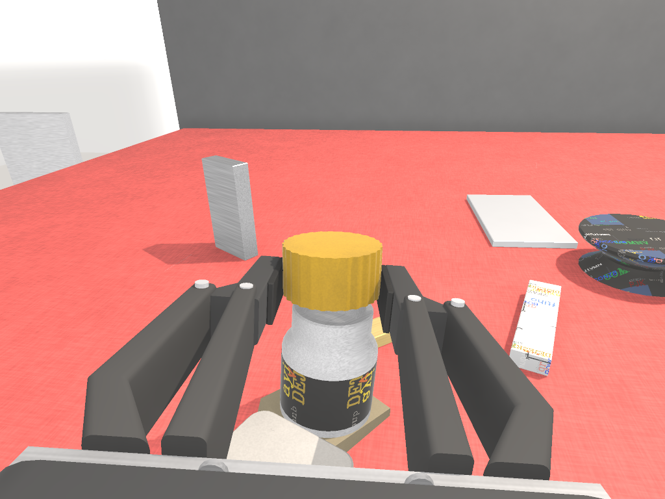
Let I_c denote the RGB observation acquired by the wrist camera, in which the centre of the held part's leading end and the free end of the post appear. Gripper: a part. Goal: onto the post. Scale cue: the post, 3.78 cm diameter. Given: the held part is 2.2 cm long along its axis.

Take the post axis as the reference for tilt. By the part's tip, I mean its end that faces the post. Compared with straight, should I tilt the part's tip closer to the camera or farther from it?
Farther from the camera.

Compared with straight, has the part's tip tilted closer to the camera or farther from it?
Closer to the camera.

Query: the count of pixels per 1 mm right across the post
2.1

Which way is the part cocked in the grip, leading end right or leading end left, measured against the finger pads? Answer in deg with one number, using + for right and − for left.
+3

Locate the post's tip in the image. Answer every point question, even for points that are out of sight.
(333, 305)

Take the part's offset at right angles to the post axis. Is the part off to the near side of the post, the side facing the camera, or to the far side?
near

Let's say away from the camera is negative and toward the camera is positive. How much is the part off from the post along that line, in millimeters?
+6 mm

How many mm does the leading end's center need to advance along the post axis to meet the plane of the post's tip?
10 mm

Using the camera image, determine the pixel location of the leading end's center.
(331, 291)

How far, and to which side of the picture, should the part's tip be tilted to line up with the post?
3° to the left

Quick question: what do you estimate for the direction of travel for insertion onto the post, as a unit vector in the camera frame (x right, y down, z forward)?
[-0.08, 0.93, 0.35]

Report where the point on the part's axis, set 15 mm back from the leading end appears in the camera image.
(332, 258)

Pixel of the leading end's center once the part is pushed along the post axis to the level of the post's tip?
(330, 311)

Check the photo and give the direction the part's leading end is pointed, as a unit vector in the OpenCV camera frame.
[-0.02, 0.96, 0.29]
